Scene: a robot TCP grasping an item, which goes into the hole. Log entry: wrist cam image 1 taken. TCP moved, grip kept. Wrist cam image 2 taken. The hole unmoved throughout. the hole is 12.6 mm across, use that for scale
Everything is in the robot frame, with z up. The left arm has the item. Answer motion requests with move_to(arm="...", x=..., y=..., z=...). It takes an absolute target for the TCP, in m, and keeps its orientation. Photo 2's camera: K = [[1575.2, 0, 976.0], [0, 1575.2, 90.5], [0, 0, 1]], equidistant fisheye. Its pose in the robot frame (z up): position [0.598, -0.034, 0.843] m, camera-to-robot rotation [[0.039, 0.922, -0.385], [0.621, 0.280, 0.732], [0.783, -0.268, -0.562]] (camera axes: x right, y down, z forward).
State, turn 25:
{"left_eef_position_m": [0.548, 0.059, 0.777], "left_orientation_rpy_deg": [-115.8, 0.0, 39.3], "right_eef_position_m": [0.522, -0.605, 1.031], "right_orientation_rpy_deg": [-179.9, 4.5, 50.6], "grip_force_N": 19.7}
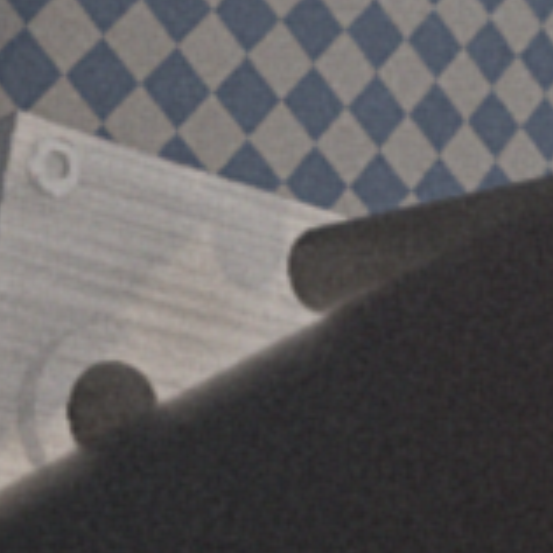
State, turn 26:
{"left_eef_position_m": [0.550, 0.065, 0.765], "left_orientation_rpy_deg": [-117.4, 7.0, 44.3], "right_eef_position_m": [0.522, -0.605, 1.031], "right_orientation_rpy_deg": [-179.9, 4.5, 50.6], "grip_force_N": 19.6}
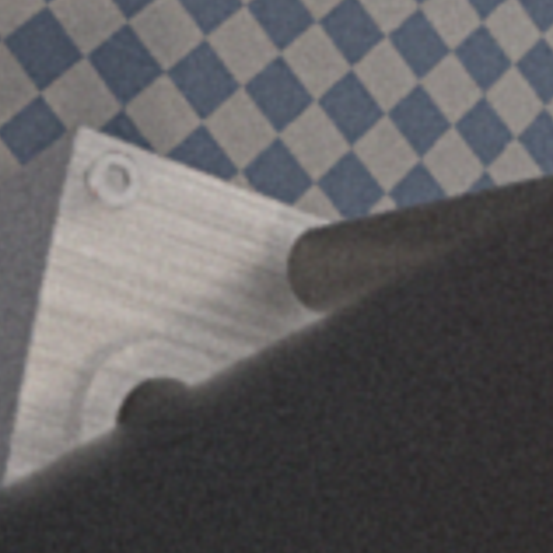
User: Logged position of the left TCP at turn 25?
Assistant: [0.548, 0.059, 0.777]
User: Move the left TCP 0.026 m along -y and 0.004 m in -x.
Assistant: move_to(arm="left", x=0.546, y=0.039, z=0.765)
